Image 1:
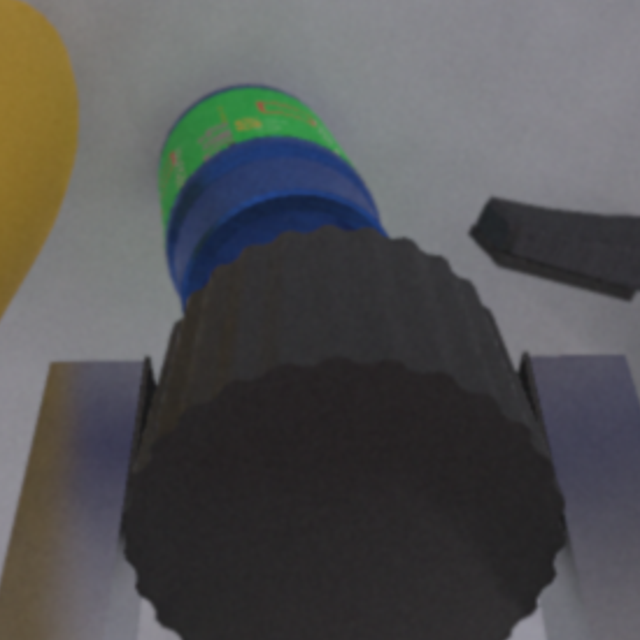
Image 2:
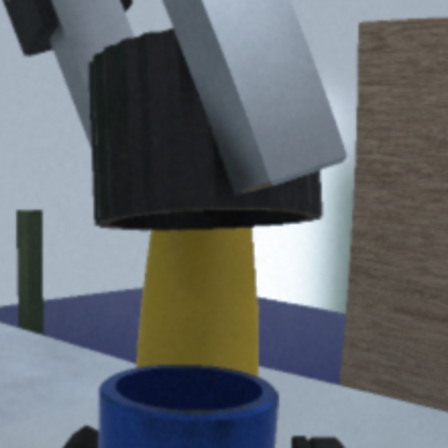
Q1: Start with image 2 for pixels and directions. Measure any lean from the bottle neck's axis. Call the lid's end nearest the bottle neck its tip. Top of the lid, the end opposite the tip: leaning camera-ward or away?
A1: Away
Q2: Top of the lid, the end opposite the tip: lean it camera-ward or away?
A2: Camera-ward
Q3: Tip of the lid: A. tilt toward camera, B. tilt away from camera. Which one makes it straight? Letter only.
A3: B
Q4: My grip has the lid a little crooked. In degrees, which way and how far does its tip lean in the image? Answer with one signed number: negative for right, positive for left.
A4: -4°
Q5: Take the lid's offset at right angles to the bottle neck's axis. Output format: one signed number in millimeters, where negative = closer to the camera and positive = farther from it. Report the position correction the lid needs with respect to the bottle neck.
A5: -1.3
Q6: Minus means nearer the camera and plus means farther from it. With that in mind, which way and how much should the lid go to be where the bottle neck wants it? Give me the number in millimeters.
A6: -1.3 mm
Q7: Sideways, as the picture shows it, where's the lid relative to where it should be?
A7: Too far right
